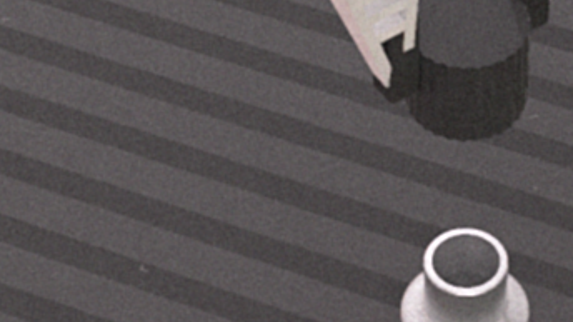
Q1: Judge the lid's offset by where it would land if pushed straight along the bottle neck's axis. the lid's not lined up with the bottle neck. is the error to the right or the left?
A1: to the left

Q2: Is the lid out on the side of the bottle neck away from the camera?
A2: Yes

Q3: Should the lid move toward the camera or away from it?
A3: toward
